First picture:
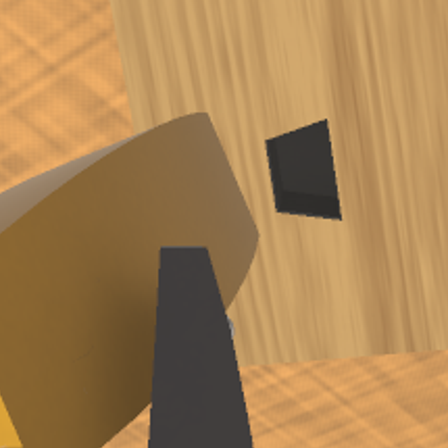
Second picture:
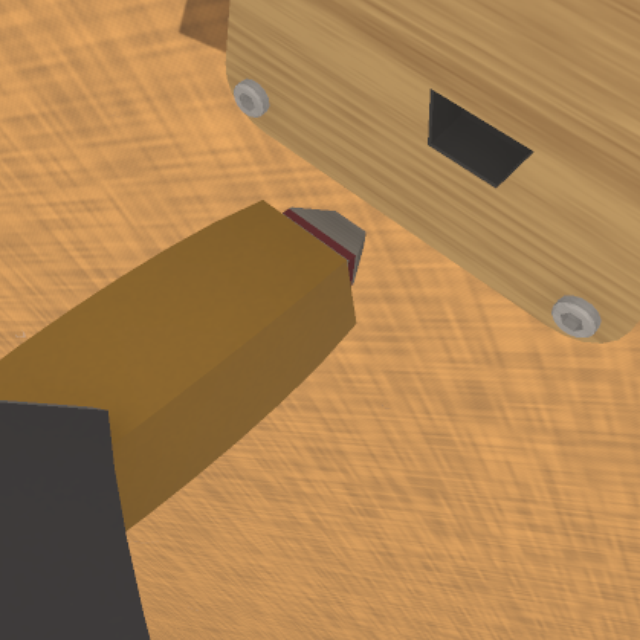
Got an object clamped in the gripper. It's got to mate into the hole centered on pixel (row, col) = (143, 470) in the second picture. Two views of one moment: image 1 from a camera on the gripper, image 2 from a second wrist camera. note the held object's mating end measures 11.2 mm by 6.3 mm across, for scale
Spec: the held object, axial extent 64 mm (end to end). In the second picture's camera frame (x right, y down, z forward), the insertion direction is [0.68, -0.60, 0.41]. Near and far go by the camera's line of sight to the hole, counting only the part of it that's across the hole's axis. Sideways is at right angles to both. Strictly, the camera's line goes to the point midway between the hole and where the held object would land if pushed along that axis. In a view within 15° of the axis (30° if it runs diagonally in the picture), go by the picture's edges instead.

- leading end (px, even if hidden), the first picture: x=205, y=177
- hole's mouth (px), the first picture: x=302, y=173
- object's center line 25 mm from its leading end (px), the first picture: x=131, y=238
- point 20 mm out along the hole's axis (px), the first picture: x=287, y=241
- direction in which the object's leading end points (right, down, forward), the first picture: [0.22, -0.12, 0.97]
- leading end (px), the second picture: x=351, y=229
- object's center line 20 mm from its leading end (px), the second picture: x=219, y=328
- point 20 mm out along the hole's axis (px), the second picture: x=362, y=249
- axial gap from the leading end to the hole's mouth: 12 mm
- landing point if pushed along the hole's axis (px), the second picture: x=412, y=171
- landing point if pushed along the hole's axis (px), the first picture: x=220, y=140
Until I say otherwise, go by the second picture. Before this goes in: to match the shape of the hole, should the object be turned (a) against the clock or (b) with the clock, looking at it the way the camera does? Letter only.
b
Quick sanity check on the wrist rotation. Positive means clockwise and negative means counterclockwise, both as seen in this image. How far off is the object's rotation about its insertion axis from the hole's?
-16°
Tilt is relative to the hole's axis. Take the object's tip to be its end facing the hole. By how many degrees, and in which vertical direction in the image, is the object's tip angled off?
7° down
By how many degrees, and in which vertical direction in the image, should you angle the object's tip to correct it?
7° up
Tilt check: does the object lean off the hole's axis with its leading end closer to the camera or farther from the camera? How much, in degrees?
8° closer
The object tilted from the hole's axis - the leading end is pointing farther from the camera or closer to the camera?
closer
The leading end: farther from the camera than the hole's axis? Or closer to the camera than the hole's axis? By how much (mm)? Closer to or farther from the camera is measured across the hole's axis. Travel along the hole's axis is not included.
10 mm farther
